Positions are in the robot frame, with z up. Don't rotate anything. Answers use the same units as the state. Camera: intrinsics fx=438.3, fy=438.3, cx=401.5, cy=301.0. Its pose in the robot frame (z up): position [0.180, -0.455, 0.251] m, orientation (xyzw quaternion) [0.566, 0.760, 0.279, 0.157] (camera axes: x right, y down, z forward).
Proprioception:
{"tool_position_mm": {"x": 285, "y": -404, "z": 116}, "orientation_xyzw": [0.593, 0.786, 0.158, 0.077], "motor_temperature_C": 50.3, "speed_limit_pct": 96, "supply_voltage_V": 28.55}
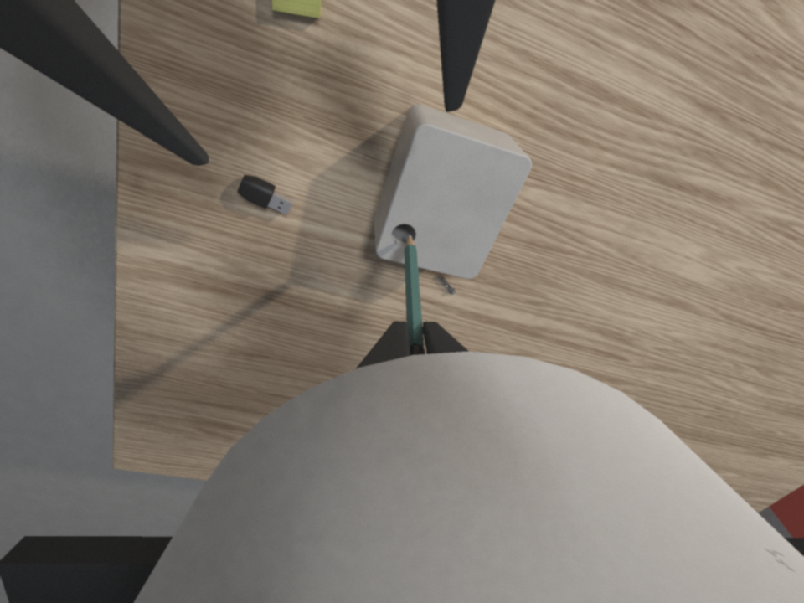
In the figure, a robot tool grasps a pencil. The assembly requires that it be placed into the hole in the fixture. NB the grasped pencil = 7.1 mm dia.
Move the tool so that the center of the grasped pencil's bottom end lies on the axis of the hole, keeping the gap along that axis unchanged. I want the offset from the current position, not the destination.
{"x": 1, "y": -3, "z": 0}
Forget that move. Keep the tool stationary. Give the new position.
{"x": 285, "y": -404, "z": 116}
